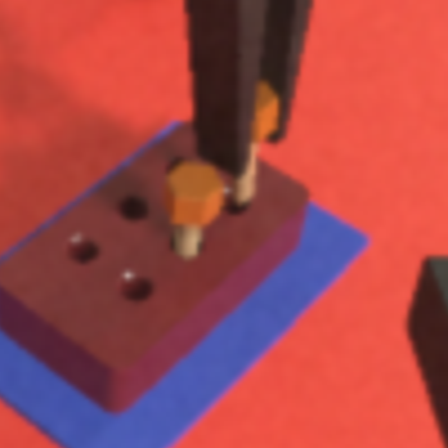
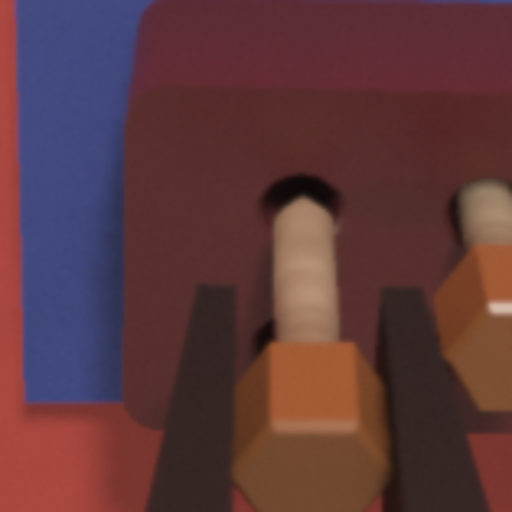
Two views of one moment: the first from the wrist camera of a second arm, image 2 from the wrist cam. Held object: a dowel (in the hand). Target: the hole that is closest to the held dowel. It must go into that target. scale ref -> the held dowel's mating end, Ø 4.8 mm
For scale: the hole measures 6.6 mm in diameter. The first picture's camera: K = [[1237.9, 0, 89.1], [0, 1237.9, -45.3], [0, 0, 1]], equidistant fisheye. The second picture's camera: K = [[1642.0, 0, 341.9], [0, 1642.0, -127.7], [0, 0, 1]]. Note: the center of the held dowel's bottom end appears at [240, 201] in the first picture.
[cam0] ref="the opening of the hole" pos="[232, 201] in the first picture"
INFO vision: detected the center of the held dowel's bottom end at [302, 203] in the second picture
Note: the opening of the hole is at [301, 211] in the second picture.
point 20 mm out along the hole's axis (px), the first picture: [244, 133]
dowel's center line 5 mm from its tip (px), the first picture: [241, 184]
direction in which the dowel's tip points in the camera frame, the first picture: [0.02, 0.84, 0.54]
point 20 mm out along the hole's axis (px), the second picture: [308, 374]
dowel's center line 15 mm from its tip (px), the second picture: [307, 333]
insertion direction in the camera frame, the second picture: [-0.05, -0.40, 0.92]
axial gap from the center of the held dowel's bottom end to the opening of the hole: 1 mm
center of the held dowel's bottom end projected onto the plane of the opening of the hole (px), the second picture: [302, 193]
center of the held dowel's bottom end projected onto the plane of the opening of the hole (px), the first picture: [239, 206]

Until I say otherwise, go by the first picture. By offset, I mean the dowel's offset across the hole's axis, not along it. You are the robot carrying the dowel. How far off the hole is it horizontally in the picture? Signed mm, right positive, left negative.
+2 mm

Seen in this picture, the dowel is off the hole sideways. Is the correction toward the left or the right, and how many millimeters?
Toward the left, 2 mm

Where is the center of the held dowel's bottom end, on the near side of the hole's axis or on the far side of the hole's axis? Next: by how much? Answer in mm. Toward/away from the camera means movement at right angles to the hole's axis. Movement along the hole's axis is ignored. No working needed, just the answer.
1 mm to the near side

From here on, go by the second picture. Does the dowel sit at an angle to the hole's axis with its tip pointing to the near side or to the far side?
near side
